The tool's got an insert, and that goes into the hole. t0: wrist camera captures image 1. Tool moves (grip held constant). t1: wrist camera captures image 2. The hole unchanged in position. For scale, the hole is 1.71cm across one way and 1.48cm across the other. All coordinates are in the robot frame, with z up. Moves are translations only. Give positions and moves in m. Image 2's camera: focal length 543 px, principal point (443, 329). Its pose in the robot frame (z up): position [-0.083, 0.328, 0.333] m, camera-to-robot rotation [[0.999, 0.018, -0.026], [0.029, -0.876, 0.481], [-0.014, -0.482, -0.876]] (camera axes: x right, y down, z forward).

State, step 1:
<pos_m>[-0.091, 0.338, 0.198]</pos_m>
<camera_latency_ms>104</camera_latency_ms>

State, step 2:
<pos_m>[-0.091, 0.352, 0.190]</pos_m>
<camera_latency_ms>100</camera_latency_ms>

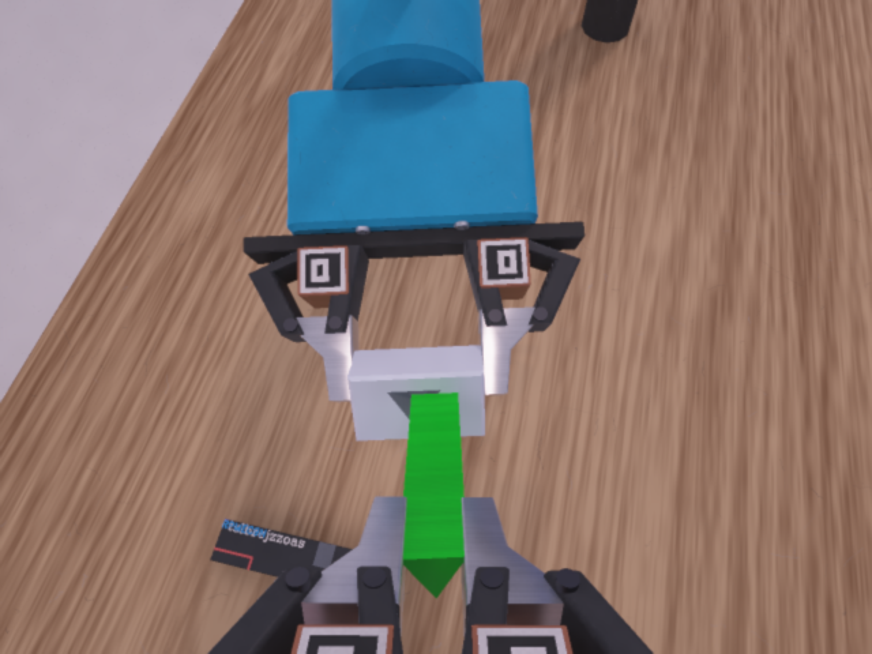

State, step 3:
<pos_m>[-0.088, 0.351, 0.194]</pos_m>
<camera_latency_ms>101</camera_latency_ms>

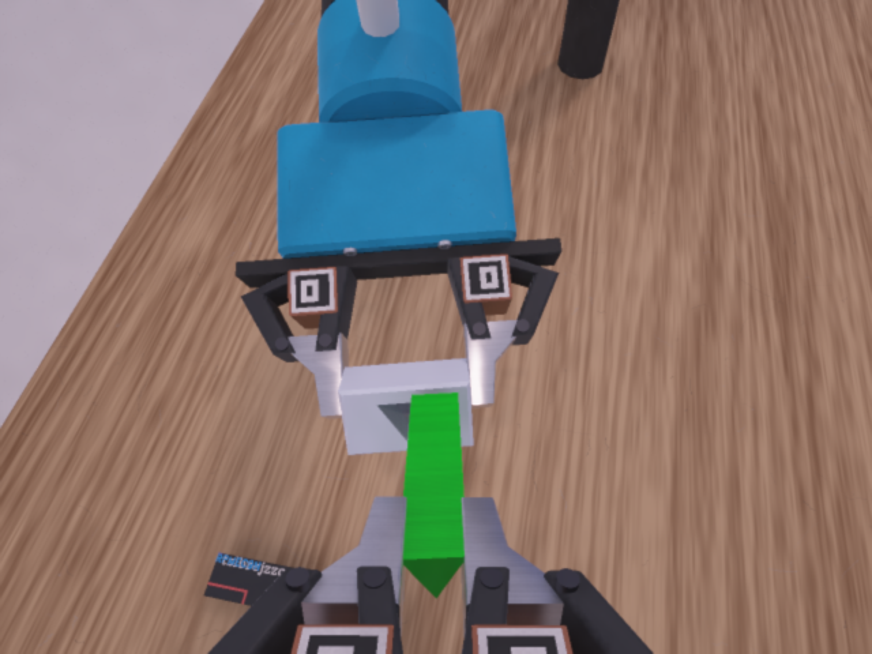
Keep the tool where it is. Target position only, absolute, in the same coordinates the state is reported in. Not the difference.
[-0.088, 0.351, 0.194]
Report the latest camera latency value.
101 ms
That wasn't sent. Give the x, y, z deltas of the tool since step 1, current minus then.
[0.003, 0.013, -0.004]
